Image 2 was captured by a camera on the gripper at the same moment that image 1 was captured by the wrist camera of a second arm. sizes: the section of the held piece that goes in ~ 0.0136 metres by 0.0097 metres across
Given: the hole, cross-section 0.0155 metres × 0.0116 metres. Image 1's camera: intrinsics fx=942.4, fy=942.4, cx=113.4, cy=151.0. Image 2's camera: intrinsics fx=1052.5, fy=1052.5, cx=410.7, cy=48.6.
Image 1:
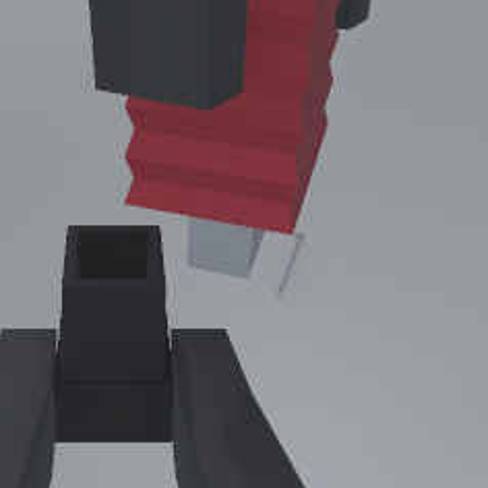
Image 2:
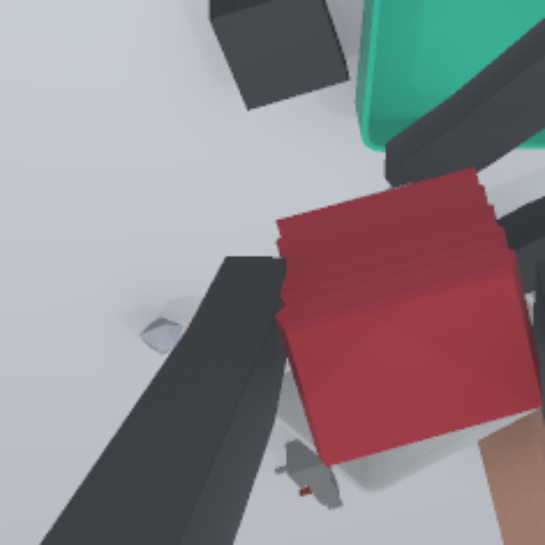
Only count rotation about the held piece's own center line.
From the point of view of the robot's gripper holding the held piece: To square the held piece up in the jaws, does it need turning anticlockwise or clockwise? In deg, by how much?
14° clockwise
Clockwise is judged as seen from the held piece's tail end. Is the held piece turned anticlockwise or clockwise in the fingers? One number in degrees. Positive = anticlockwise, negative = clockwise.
14
